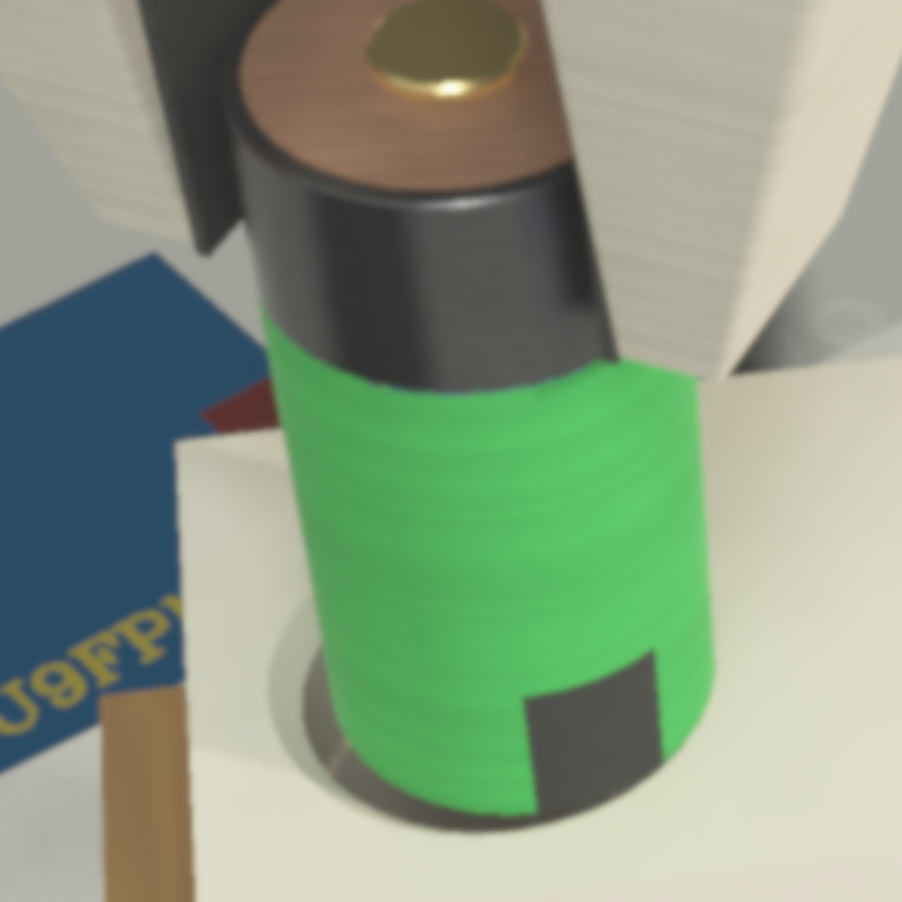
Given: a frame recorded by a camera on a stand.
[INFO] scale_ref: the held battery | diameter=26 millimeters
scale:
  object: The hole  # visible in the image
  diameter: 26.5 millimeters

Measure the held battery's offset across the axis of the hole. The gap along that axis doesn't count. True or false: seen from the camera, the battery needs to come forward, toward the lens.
False

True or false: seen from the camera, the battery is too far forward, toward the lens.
True

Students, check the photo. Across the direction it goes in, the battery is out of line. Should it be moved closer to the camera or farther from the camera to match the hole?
Farther

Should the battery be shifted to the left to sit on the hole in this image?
Yes

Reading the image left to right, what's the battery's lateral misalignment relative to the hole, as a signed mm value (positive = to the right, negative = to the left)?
+2.1 mm
